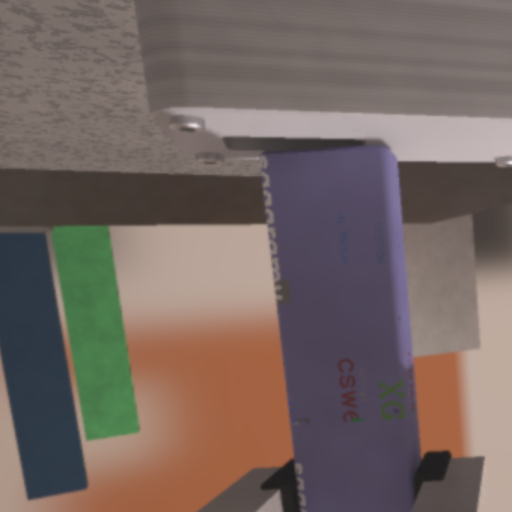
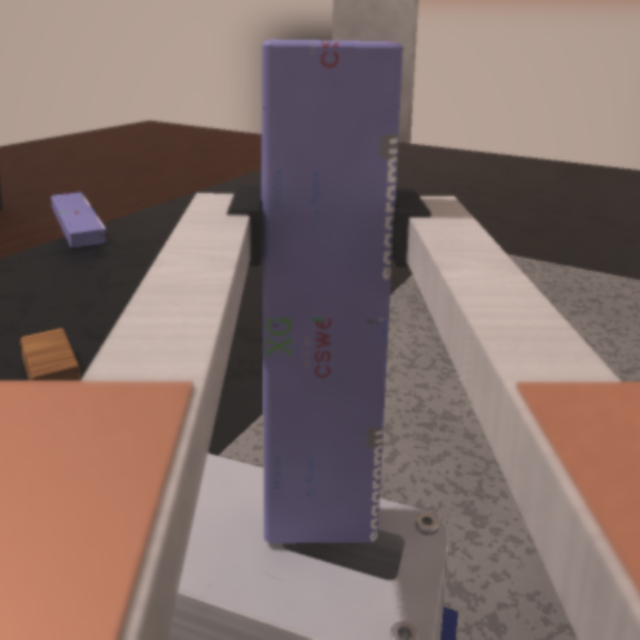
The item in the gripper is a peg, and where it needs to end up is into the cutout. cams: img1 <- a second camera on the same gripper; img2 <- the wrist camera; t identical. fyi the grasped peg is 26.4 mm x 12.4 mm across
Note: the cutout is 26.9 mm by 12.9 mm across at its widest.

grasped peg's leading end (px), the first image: [330, 153]
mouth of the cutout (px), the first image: [296, 144]
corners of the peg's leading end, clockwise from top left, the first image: [260, 151], [383, 144], [394, 155], [281, 161]
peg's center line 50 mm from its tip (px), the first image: [353, 385]
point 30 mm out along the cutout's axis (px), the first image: [312, 292]
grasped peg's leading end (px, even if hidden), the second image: [320, 523]
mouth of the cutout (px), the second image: [344, 542]
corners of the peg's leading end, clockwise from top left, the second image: [268, 506], [370, 505], [375, 542], [266, 543]
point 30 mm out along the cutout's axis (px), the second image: [348, 430]
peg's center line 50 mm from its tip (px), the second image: [324, 333]
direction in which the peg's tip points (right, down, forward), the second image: [-0.02, 0.97, 0.24]
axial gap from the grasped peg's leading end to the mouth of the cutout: 1.2 mm
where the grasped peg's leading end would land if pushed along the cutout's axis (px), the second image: [320, 527]
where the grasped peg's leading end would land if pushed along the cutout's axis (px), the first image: [329, 147]
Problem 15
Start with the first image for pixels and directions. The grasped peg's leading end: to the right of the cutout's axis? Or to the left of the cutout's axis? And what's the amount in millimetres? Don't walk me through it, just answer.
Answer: right, 6.5 mm
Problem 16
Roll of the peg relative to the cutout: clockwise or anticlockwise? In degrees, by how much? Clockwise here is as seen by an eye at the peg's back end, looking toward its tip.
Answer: anticlockwise, 20 deg
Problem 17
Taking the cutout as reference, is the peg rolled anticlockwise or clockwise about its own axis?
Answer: anticlockwise
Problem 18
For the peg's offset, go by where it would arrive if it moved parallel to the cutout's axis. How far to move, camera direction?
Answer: 2.6 mm toward the camera.
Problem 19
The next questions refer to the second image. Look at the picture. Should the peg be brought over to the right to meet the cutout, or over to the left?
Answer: right
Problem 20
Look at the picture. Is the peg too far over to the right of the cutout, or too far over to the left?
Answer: left
